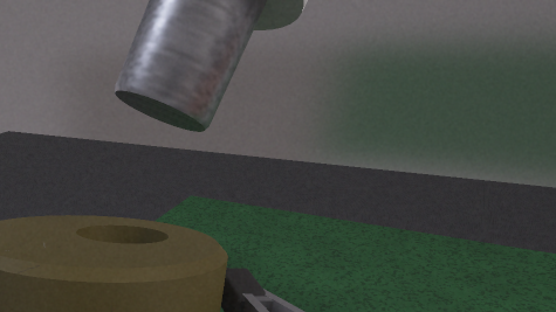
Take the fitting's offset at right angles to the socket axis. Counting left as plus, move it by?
5.9 mm
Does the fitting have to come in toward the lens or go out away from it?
out
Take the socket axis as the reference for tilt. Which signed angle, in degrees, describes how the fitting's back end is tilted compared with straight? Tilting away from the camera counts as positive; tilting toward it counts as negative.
+7°
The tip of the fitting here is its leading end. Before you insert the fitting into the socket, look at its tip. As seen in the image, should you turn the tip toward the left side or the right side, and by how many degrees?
The right side, 20 degrees
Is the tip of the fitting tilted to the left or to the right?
The tip is tilted to the left.
